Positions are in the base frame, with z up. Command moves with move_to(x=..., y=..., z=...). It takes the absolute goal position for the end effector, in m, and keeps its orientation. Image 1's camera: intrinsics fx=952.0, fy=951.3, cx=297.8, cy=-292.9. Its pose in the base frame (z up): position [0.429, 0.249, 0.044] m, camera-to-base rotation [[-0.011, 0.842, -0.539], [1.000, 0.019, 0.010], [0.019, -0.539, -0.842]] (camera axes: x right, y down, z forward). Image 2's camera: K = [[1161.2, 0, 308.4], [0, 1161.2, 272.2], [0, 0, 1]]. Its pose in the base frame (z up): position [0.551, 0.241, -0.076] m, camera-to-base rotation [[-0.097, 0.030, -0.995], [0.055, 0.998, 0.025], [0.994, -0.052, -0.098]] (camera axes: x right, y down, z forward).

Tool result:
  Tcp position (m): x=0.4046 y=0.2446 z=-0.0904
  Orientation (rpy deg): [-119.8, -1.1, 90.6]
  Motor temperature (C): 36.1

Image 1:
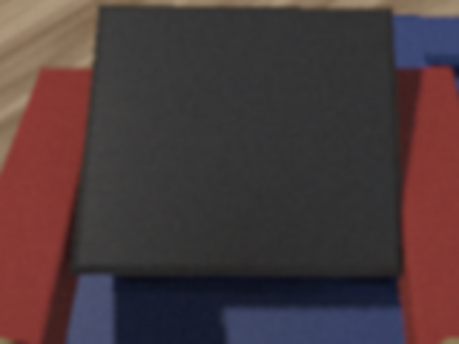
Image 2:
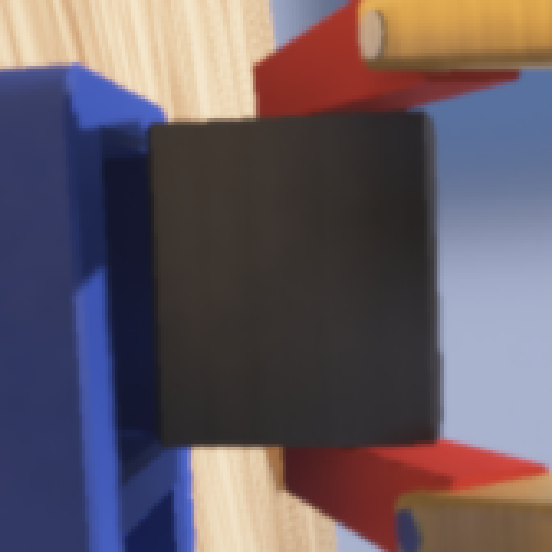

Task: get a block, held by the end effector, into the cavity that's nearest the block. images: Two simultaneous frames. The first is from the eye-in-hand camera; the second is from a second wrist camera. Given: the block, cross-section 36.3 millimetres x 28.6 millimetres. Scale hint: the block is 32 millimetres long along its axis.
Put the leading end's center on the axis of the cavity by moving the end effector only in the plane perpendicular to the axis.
move_to(x=0.4047, y=0.2467, z=-0.0904)
